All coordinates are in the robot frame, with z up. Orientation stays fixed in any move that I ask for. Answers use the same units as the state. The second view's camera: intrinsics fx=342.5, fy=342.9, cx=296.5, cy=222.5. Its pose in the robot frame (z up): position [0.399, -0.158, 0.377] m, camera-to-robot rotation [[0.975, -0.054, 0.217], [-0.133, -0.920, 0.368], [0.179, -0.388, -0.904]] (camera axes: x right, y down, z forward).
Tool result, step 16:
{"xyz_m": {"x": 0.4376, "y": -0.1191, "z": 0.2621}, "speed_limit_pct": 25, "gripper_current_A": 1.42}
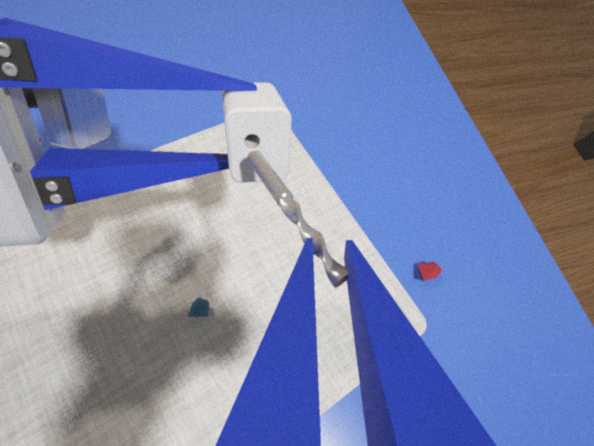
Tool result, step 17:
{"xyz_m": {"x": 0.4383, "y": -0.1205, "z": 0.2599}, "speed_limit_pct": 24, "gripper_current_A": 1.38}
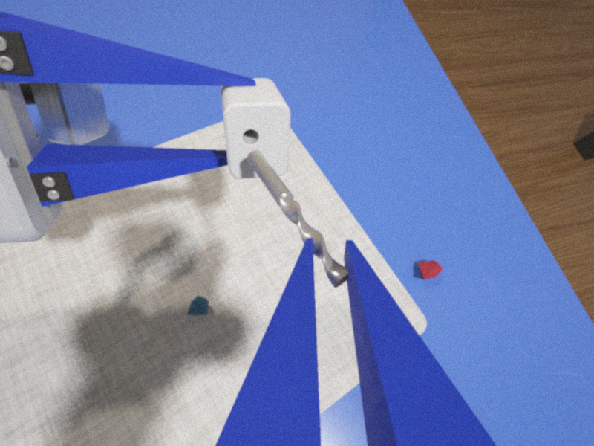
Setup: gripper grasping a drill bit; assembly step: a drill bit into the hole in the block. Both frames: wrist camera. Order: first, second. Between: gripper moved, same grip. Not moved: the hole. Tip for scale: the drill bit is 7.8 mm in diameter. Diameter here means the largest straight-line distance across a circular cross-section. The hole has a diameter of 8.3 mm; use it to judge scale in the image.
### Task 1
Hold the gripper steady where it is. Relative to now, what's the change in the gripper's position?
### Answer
{"x": 0.0000, "y": 0.0000, "z": 0.0000}
